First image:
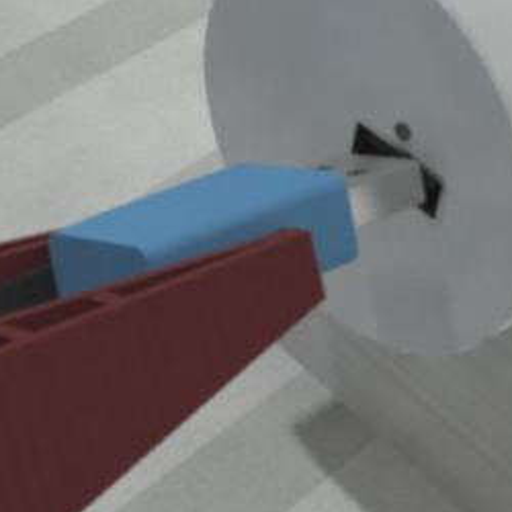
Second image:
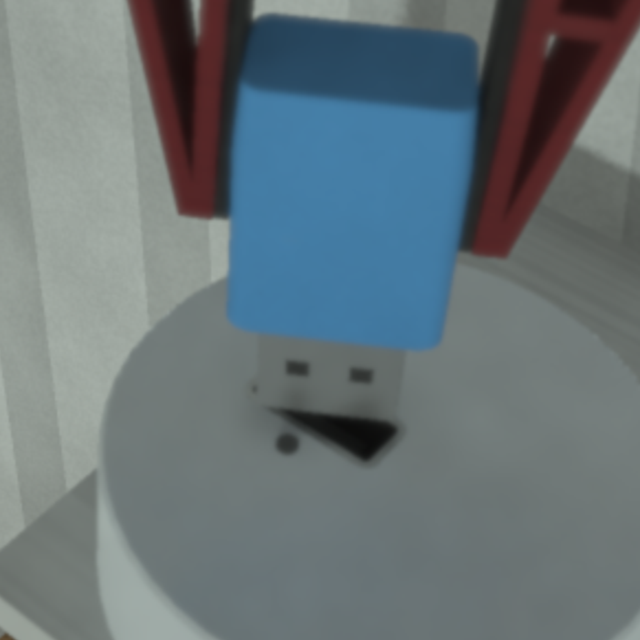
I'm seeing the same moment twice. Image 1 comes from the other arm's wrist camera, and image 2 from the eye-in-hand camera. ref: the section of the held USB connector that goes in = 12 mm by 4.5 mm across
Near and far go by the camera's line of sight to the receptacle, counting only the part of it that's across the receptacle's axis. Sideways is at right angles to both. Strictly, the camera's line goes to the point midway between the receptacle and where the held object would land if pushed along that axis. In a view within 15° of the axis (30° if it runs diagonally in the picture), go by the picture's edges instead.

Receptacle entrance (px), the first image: (395, 169)
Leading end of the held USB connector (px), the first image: (382, 176)
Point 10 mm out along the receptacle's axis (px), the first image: (327, 204)
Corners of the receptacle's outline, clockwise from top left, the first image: (357, 119), (443, 184), (434, 221), (350, 156)
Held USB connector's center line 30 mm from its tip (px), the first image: (160, 262)
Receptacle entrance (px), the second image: (324, 409)
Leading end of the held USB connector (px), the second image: (327, 393)
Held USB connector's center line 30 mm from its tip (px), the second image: (354, 134)
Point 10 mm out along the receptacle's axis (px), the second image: (335, 325)
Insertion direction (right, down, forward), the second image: [-0.08, 0.82, 0.56]
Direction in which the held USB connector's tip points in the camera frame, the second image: [-0.06, 0.77, 0.63]
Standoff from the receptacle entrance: 0.0019 m
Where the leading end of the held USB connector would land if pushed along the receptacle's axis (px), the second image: (325, 409)
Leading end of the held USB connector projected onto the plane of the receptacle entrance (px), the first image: (395, 170)
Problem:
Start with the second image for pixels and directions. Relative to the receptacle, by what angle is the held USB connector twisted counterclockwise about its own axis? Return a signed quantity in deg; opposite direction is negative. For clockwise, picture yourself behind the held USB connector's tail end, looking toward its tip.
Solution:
32
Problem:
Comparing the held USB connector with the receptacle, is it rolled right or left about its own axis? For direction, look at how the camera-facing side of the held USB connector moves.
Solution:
Right
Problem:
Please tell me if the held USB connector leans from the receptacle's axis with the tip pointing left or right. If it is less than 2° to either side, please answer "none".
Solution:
none
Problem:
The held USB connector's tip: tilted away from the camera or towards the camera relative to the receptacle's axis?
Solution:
Away
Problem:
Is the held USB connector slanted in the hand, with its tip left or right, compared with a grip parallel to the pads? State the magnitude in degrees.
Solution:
Right, 2°
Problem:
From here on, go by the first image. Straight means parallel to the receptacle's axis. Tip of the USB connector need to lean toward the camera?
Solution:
Yes
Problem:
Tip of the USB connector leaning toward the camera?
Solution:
No
